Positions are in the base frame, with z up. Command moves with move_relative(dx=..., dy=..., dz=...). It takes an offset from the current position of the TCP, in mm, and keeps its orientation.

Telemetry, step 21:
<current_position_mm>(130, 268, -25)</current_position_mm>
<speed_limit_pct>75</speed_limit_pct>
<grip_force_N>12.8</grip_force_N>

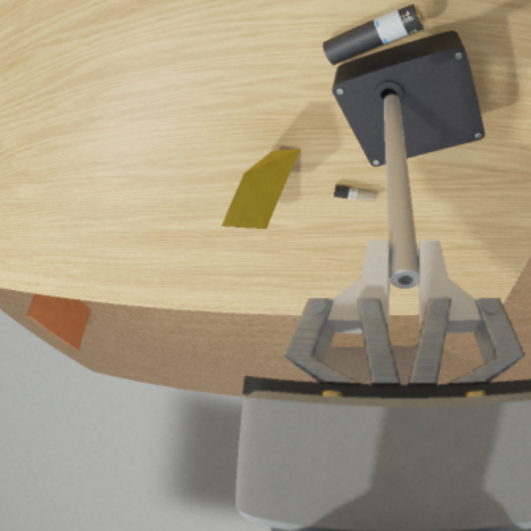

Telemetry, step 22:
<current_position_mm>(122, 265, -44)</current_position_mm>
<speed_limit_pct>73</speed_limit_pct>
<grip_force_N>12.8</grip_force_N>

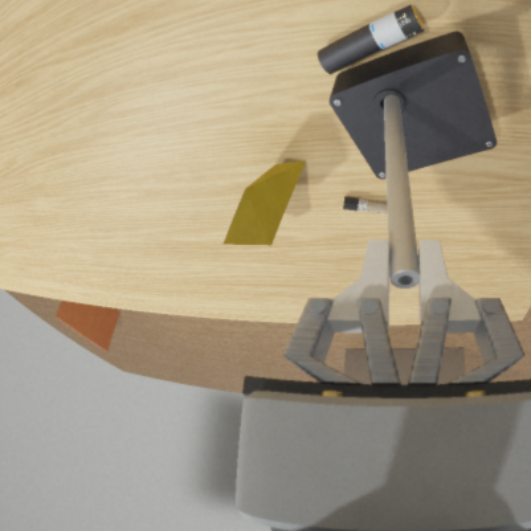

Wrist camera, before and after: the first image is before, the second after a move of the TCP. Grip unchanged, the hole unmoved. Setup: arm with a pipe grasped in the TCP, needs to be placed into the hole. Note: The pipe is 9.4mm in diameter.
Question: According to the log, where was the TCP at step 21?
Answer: (130, 268, -25)
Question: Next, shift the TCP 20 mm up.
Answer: move_relative(dx=0, dy=0, dz=20)
